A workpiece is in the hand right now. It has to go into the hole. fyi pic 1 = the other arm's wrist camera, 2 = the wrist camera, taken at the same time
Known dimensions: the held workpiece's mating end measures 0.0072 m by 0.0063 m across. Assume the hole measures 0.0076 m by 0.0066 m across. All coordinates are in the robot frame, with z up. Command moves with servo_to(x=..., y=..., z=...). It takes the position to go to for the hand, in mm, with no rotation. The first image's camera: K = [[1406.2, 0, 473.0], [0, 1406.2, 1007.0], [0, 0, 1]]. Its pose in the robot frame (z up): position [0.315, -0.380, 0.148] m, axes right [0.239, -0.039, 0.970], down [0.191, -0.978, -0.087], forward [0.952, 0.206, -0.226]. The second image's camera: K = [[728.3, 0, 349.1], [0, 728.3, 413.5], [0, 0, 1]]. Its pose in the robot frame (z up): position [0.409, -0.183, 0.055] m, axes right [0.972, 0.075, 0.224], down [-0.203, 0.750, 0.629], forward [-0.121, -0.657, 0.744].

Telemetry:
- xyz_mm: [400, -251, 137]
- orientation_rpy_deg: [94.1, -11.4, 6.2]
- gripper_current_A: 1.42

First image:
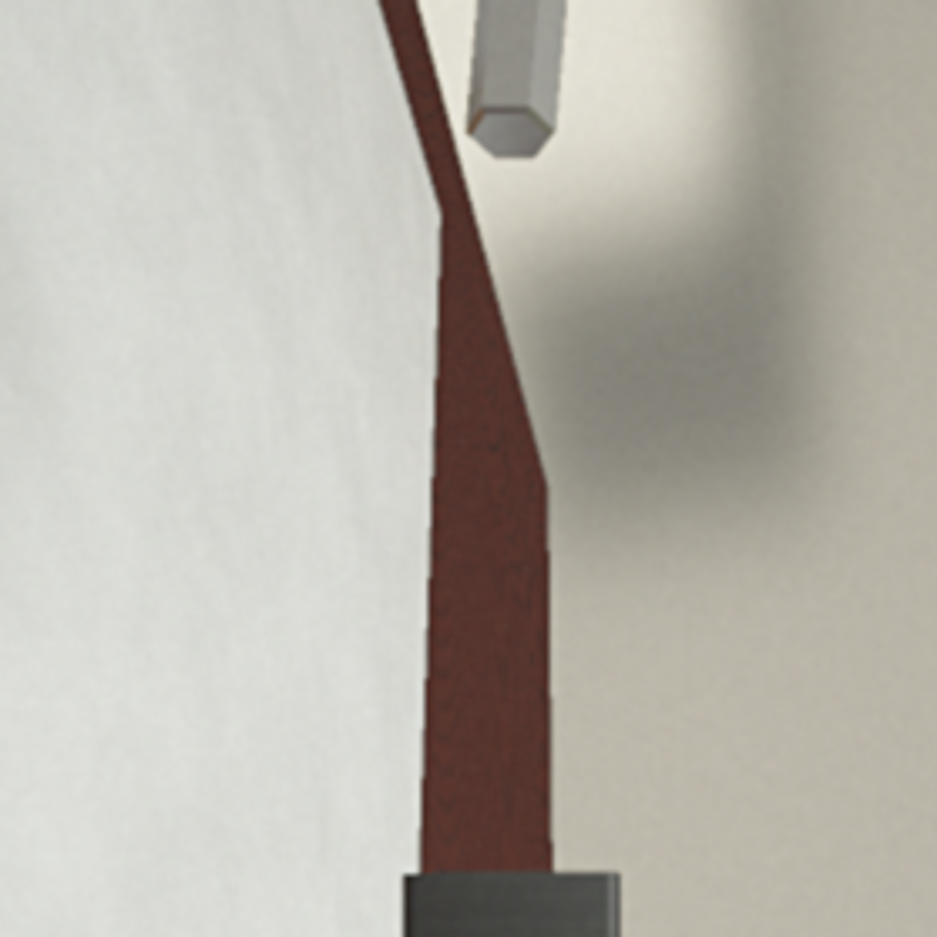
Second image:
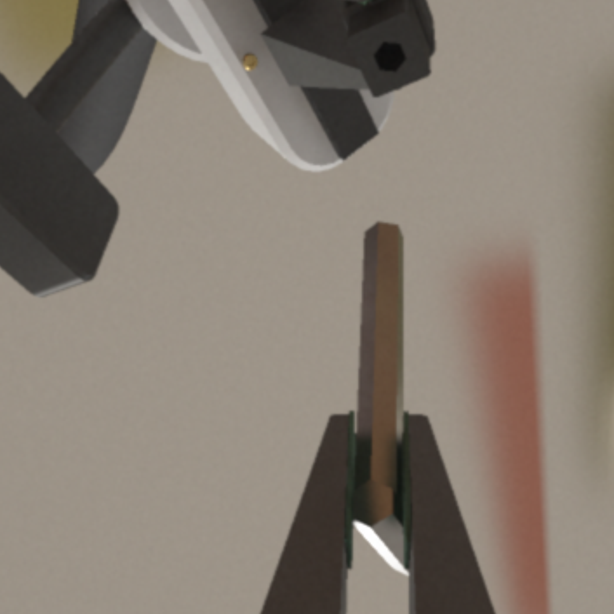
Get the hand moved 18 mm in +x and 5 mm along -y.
servo_to(x=418, y=-256, z=137)
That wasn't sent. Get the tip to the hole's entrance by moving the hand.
servo_to(x=408, y=-309, z=133)
